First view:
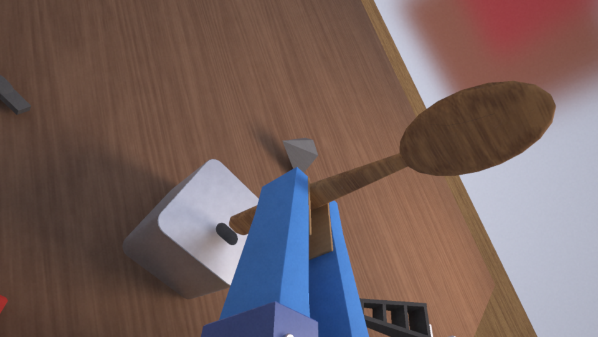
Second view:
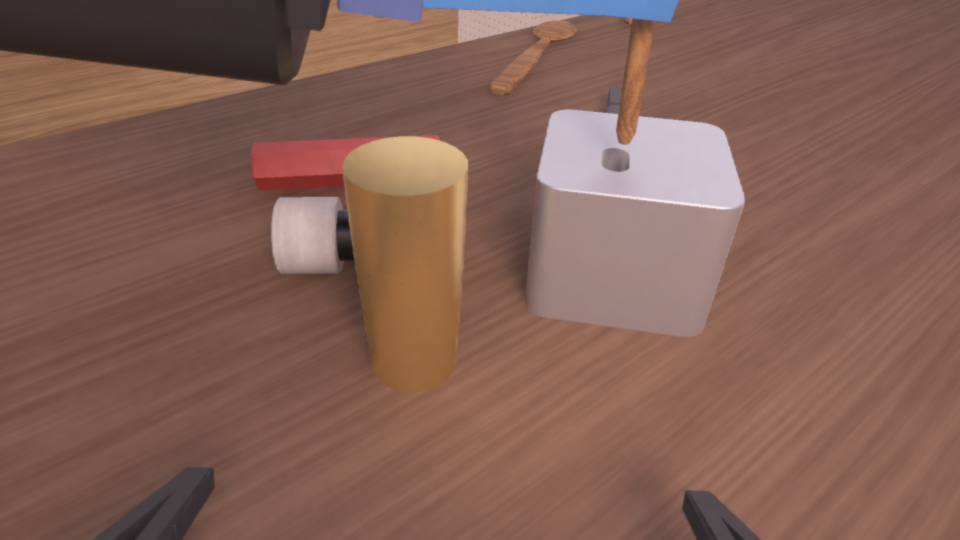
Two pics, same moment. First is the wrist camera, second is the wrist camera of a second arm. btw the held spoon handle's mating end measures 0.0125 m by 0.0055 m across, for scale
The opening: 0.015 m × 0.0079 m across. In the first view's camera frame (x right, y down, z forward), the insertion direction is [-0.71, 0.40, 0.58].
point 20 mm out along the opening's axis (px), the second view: (627, 93)
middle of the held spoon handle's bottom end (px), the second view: (624, 138)
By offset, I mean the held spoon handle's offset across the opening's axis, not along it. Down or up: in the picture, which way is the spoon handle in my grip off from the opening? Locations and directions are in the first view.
up
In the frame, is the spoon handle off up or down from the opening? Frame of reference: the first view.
up
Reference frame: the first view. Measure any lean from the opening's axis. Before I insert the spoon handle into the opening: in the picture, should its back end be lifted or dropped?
Lifted
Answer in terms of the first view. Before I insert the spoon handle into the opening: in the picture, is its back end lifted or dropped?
Dropped
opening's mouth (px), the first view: (227, 233)
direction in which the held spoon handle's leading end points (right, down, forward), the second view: [0.00, 0.77, 0.63]
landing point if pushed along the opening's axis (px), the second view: (620, 158)
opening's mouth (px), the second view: (615, 159)
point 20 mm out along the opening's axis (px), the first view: (249, 222)
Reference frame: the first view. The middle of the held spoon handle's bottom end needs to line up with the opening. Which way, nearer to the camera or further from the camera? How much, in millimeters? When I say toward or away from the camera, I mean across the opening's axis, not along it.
nearer, 1 mm
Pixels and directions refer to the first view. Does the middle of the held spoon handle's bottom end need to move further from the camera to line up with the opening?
no
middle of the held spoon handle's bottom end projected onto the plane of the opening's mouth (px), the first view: (227, 230)
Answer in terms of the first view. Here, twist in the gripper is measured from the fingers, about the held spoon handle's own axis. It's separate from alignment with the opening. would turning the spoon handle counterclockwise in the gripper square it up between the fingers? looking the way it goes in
yes
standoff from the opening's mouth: 6 mm
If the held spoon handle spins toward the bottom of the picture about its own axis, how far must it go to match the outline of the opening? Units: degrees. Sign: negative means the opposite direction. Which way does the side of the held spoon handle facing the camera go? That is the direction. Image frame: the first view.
+3
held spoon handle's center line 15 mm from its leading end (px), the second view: (632, 88)
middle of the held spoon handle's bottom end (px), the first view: (234, 227)
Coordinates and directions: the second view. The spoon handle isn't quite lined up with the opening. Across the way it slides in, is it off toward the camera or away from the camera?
away
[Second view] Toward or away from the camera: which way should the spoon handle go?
Toward the camera
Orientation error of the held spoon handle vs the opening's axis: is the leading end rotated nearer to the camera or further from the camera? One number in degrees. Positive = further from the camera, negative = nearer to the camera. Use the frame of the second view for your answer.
+3
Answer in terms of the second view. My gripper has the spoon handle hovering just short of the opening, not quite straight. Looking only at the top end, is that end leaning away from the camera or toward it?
Toward the camera.
